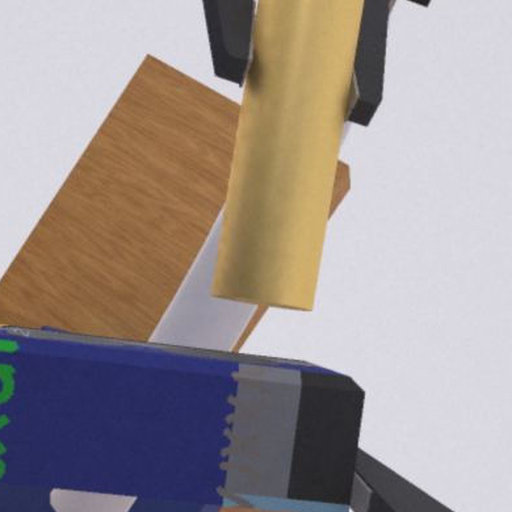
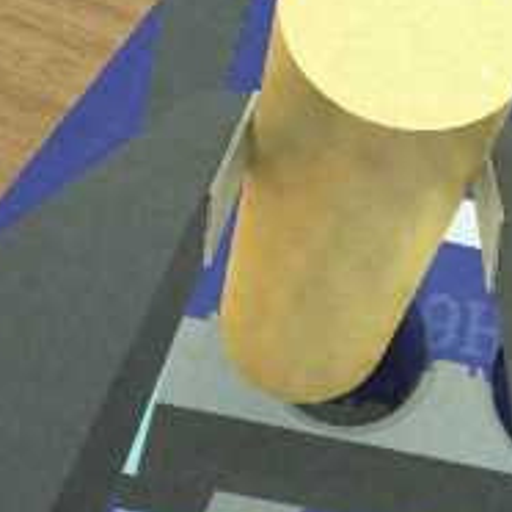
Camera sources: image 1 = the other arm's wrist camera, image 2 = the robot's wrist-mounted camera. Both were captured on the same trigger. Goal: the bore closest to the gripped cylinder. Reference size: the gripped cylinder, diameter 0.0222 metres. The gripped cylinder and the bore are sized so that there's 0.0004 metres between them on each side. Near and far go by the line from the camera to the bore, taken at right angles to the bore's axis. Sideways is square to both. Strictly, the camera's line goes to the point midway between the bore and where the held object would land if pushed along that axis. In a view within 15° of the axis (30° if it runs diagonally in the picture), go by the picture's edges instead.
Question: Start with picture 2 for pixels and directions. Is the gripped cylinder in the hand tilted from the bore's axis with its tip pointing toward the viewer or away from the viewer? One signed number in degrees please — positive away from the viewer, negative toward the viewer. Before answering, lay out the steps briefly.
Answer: If it were straight, the gripped cylinder would be seen about 21° from end-on
It's seen about 20° from end-on
Its rear end leans 21 - 20 = 1° toward the viewer, so its tip points away from the viewer
Answer: +1
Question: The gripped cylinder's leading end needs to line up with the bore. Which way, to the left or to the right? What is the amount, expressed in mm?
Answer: 6.6 mm right
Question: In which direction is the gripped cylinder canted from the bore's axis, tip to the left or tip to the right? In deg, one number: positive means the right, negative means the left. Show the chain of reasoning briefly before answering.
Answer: Tip at (306, 315)
50 mm back along its center line: (364, 147)
If it were straight, that would be at (383, 146)
The difference has a component of 16.1 px to the left
At about 10.07 px/mm, that's 16.1 / 10.07 = 1.6 mm
Its rear end leans asin(1.6 / 50) = 2° that way, so its tip points to the right
Answer: +2
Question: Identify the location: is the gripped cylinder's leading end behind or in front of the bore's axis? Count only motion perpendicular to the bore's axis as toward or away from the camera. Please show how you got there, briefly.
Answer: Picture 2: tip at (306, 315), bore at (350, 338)
Picture 1: tip at (261, 303), bore at (220, 355)
Let g be the gap along the axis, d the offset away from picture 2's camera, and s the offset to the right in picture 2
s ≈ -6.6 mm
In picture 2 it looks -0.3 mm out along the axis: 0.35 g + 0.94 d + 0.05 s = -0.3
In picture 1 it looks 12.3 mm out along the axis: 1.0 g - 0.06 d + 0.01 s = 12.3
Solving: g = 12.1 mm, d = -4.5 mm
Answer: in front
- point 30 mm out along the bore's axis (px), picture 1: (238, 214)
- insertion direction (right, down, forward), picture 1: [-0.12, 0.99, 0.04]
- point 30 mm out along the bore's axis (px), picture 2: (394, 258)
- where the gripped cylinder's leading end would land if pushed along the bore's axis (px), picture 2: (292, 345)
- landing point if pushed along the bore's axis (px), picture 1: (254, 358)
